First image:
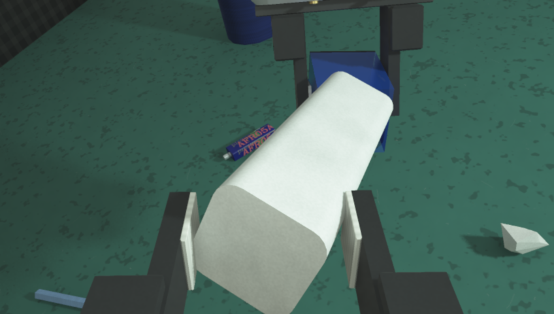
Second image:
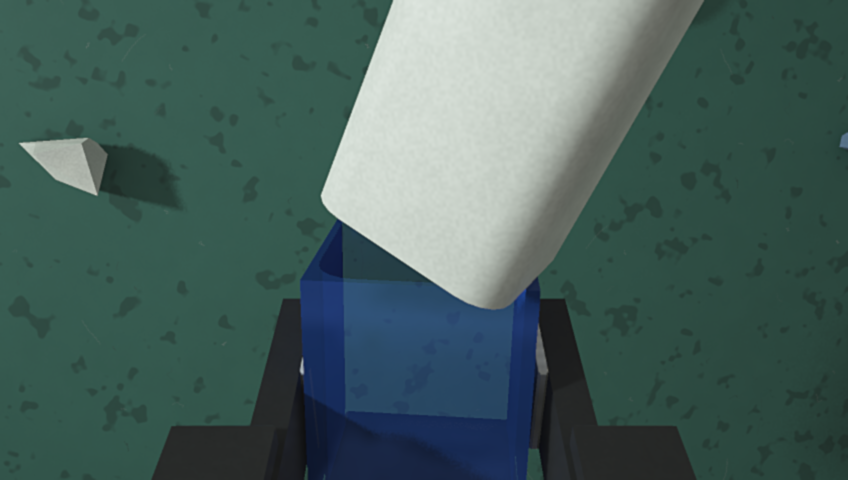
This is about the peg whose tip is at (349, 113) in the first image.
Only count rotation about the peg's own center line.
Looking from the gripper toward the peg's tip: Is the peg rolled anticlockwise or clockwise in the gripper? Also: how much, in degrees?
24° clockwise
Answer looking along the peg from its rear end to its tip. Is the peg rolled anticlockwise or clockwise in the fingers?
Clockwise
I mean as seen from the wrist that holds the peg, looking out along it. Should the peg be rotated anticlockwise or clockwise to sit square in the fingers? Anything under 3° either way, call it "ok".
Anticlockwise
